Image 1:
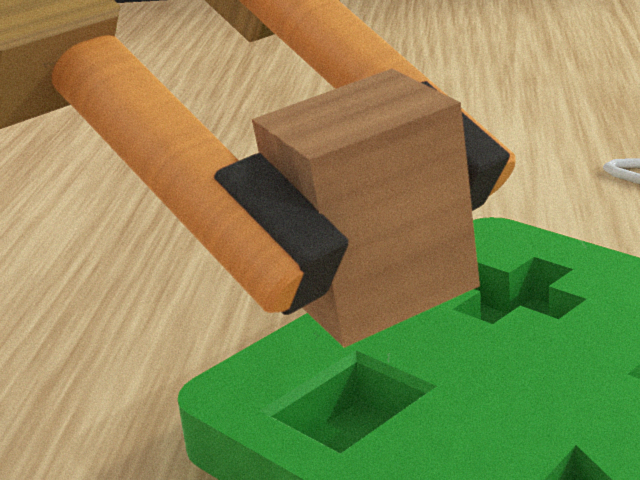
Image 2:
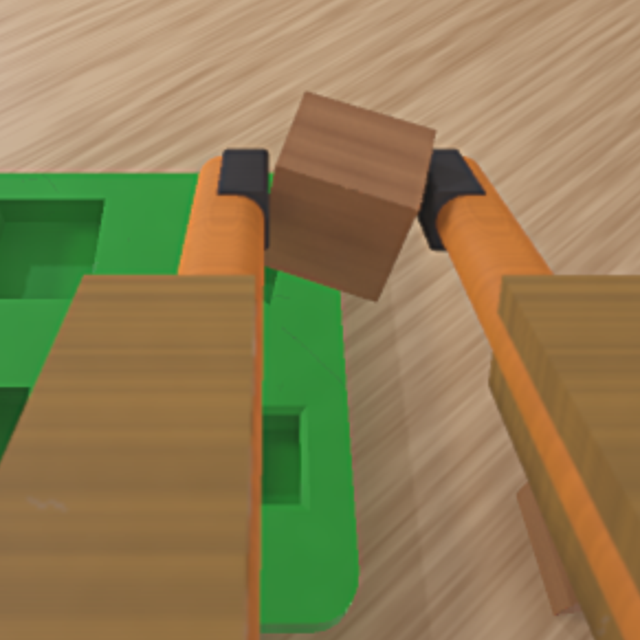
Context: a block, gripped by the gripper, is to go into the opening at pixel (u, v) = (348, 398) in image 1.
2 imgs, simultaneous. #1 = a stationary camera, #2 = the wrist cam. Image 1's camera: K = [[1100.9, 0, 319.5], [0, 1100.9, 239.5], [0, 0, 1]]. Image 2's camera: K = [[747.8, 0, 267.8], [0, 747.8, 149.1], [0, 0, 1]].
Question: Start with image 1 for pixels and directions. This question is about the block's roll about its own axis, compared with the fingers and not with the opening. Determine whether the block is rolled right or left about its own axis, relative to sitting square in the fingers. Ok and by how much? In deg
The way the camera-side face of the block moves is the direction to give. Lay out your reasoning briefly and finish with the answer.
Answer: Across its leading end, its midline runs from (315, 320) to (446, 262)
Square in the fingers, that would run from (329, 329) to (431, 255)
So it's rolled about 17° left
Final answer: Left, 17°
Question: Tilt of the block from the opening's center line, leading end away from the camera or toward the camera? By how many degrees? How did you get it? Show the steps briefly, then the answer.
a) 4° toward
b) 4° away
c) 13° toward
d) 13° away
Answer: If it were straight, the block would be seen about 61° from end-on
It's seen about 57° from end-on
Its upper end leans 61 - 57 = 4° toward the camera, so its leading end points away from the camera
Final answer: b
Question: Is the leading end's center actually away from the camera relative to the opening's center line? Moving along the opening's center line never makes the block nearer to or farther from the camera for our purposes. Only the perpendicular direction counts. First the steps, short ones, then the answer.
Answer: Image 1: leading end at (382, 290), opening at (348, 398)
Image 2: leading end at (328, 245), opening at (244, 456)
Let g be the gap along the axis, d the offset away from image 1's camera, and s the offset to the right in image 1
s ≈ 8.3 mm
In image 1 it looks 17.9 mm out along the axis: 0.83 g + 0.56 d - 0.01 s = 17.9
In image 2 it looks 41.6 mm out along the axis: 0.3 g - 0.61 d + 0.73 s = 41.6
Solving: g = 45.8 mm, d = -35.7 mm
Final answer: No
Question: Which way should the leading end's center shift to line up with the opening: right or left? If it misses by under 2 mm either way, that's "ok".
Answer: Left
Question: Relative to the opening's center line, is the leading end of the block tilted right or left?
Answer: Right
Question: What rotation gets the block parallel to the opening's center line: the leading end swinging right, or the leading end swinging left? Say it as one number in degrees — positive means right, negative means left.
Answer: -4
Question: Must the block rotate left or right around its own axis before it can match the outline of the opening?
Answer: Right
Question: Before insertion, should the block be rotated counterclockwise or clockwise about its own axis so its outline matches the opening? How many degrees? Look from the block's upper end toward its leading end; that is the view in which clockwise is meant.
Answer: Counterclockwise, 17°
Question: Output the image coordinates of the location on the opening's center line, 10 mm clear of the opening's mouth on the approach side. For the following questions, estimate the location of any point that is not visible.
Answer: (345, 360)
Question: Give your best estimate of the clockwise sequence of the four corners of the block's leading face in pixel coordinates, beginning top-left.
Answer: (288, 295), (415, 240), (479, 286), (344, 348)
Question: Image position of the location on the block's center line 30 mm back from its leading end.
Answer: (357, 135)
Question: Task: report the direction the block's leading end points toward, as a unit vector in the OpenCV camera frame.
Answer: [0.16, 0.85, 0.50]
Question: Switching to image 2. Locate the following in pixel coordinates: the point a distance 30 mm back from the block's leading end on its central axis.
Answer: (354, 161)
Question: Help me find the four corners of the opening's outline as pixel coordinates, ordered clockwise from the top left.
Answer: (190, 412), (300, 412), (302, 503), (184, 503)
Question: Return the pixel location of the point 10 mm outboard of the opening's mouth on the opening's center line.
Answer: (243, 442)
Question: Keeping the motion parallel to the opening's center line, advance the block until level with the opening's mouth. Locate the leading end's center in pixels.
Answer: (317, 337)
